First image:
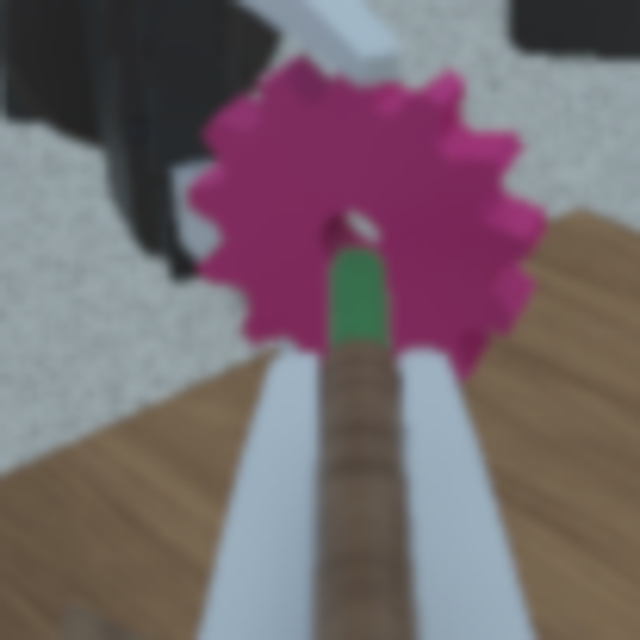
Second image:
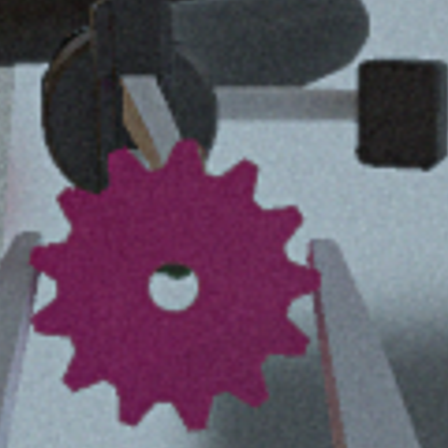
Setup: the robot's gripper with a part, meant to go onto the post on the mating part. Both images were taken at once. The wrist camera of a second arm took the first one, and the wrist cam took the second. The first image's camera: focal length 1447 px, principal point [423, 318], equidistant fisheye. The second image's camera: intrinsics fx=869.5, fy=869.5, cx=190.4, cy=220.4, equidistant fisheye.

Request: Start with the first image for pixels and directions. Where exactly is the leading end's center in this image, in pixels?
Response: [349, 242]

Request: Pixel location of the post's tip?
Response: [357, 268]

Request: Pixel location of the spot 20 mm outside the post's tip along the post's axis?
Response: [356, 208]

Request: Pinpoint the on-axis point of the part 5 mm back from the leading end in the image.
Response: [363, 226]

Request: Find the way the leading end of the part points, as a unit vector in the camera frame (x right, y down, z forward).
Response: [-0.32, 0.46, -0.83]

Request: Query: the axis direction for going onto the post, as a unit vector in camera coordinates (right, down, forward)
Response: [0.05, 0.44, -0.90]

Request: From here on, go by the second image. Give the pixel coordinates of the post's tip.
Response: [177, 264]

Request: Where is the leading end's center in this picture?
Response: [173, 286]

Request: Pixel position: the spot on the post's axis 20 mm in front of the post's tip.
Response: [172, 304]

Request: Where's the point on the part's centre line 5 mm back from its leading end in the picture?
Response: [173, 286]

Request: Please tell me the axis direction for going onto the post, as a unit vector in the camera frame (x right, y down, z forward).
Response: [0.03, -0.28, 0.96]

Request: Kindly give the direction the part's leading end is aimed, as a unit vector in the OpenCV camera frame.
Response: [-0.02, 0.09, 1.00]

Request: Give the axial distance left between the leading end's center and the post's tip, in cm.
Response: 0.89 cm

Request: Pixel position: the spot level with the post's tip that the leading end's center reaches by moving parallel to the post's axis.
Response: [176, 269]

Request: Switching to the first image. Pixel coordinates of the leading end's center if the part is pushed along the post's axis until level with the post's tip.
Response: [349, 269]

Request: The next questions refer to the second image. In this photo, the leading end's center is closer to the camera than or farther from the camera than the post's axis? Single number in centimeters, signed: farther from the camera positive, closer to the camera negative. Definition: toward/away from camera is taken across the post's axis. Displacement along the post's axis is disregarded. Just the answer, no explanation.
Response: +0.10

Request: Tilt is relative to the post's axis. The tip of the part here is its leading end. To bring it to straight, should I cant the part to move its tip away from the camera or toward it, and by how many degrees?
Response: Tip toward the camera, 21.4°

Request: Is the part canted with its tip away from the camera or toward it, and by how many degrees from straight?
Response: Tip away from the camera, 21.4°
